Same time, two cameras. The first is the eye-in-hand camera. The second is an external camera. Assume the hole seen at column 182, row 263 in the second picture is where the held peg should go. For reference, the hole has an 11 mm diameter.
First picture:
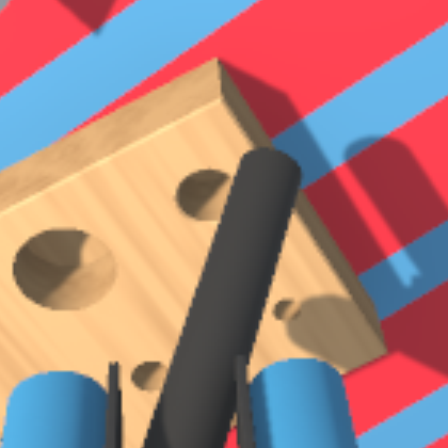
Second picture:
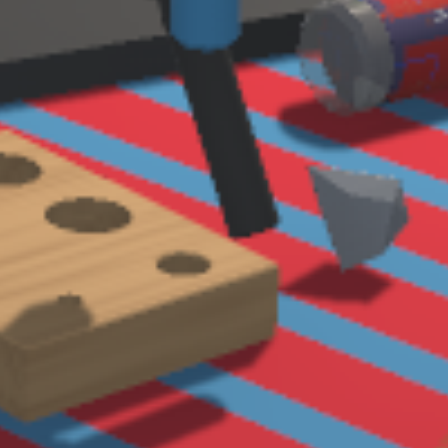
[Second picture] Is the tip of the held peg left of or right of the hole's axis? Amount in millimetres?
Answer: 14.4 mm right
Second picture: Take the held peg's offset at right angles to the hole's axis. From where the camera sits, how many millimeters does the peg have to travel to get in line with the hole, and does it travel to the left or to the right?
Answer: 14.4 mm, to the left
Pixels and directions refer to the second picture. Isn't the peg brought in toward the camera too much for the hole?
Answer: Yes
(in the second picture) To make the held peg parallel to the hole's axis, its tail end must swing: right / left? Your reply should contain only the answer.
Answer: right
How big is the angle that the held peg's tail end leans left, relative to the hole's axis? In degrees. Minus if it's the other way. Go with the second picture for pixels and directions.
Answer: 20
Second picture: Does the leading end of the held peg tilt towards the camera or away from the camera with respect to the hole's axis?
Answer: towards
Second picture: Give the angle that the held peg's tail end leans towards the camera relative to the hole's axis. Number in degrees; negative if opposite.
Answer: -14
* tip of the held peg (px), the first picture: (271, 168)
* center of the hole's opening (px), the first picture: (208, 197)
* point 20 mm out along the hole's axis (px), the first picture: (214, 263)
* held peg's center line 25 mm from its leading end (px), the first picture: (234, 286)
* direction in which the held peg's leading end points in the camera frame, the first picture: [0.21, -0.70, 0.68]
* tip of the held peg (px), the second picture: (255, 231)
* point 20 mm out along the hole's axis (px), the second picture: (186, 170)
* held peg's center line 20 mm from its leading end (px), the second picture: (226, 133)
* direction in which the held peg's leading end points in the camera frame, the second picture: [0.29, 0.89, 0.36]
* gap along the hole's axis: 10.9 mm
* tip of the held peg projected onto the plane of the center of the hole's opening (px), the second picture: (252, 281)
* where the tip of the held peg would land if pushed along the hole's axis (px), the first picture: (265, 135)
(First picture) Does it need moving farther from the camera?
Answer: Yes.
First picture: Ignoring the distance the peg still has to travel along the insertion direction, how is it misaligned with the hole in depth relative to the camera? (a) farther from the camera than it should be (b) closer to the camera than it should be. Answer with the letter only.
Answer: b
